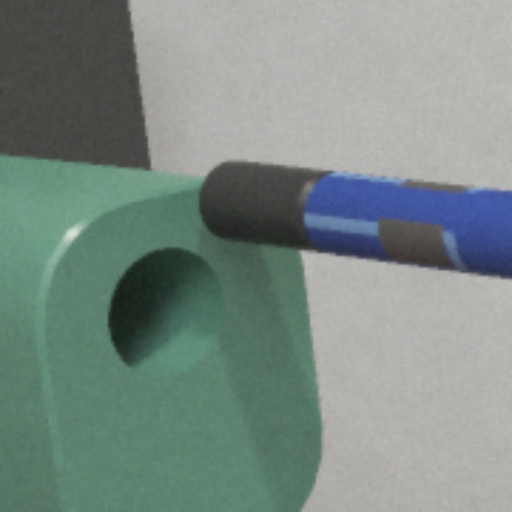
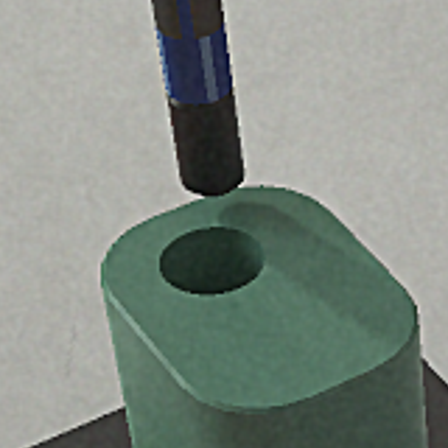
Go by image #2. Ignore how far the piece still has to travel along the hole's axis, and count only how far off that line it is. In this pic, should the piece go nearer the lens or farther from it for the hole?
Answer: Nearer

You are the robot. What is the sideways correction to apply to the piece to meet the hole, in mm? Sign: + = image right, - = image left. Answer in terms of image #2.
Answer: -1.4 mm

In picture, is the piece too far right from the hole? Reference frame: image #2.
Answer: Yes
